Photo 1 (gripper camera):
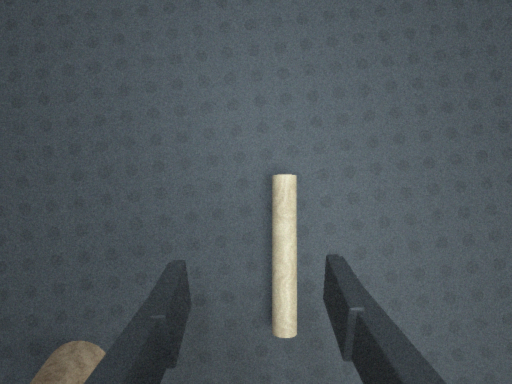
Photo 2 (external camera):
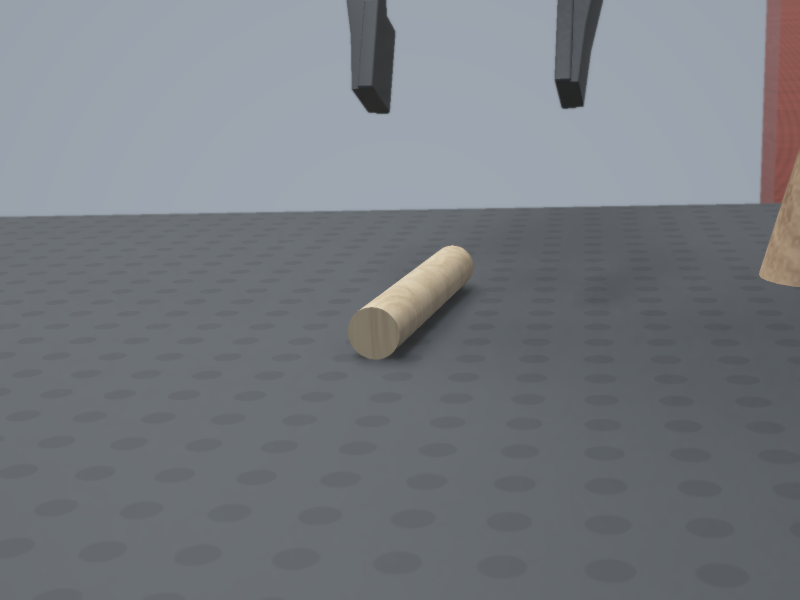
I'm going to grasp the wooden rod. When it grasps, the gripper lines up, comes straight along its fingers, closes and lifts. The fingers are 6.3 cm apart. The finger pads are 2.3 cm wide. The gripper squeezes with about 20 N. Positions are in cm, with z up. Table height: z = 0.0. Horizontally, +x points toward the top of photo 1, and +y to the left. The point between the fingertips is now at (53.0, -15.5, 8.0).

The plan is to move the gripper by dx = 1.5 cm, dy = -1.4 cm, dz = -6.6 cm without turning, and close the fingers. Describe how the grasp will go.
It's held firmly, and lifts cleanly.
